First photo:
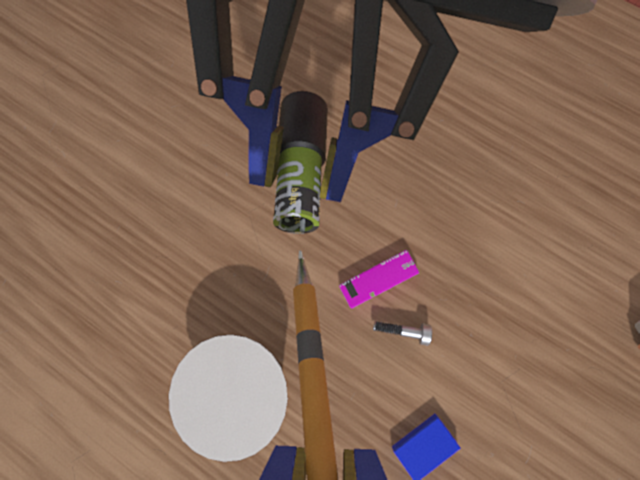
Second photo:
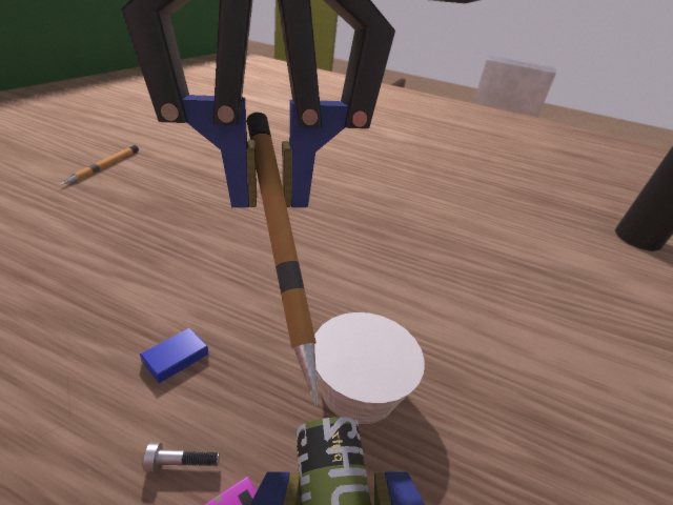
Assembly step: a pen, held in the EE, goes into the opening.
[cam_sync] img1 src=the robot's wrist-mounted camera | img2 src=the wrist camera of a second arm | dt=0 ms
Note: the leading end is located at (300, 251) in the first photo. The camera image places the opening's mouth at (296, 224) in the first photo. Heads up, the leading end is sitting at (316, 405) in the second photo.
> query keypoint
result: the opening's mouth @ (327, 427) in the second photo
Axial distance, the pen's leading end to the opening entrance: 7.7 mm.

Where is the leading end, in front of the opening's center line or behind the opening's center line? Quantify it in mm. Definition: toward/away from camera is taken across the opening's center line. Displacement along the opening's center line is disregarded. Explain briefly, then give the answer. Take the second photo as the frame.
The second photo: leading end at (316, 405), opening at (327, 427)
The first photo: leading end at (300, 251), opening at (296, 224)
Let g be the gap along the axis, d the offset away from the second photo's camera, and s the offset to the right in the second photo
s ≈ -2.2 mm
In the second photo it looks 5.9 mm out along the axis: 0.97 g - 0.26 d = 5.9
In the first photo it looks 9.4 mm out along the axis: 0.9 g + 0.44 d - 0.01 s = 9.4
Solving: g = 7.6 mm, d = 5.7 mm
Answer: behind, 5.7 mm
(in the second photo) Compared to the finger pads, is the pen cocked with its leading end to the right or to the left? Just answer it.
right
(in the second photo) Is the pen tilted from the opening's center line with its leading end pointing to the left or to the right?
right
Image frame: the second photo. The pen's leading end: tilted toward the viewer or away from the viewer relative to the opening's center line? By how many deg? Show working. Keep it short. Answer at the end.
Leading end at (316, 405)
50 mm back along its center line: (282, 242)
If it were straight, that would be at (302, 264)
The difference has a component of 30.7 px toward the viewer
At about 1.88 px/mm, that's 30.7 / 1.88 = 16.3 mm
Its rear end leans asin(16.3 / 50) = 19° that way, so its leading end points away from the viewer
Answer: away, 19°
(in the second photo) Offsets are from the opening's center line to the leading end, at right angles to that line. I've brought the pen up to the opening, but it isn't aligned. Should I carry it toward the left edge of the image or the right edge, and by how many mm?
The right edge, 2.2 mm
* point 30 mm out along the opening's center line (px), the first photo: (290, 308)
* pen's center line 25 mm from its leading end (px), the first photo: (306, 311)
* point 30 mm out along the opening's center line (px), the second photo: (315, 324)
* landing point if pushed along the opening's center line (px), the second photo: (319, 434)
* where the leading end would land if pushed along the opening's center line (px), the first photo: (301, 231)
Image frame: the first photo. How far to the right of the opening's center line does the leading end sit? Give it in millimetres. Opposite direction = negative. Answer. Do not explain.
2.0
